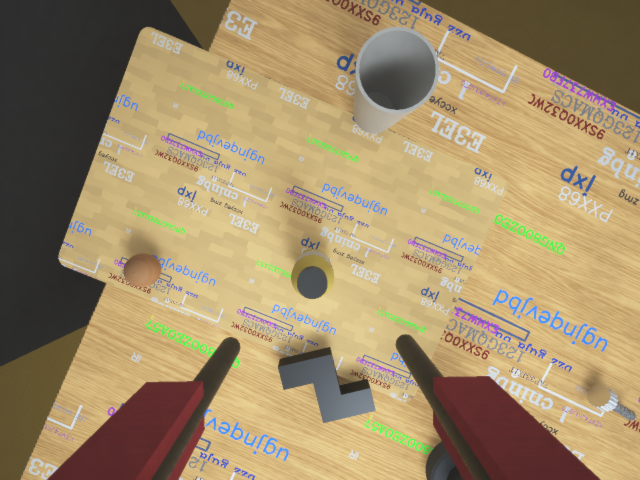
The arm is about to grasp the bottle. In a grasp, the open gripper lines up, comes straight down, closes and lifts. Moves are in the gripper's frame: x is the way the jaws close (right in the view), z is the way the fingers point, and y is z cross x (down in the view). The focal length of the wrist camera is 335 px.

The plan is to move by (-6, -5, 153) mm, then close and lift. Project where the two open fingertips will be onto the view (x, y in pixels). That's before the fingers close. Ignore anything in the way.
(270, 280) and (352, 279)

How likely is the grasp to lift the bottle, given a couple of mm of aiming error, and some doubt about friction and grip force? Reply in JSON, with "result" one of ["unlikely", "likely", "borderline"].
{"result": "likely"}
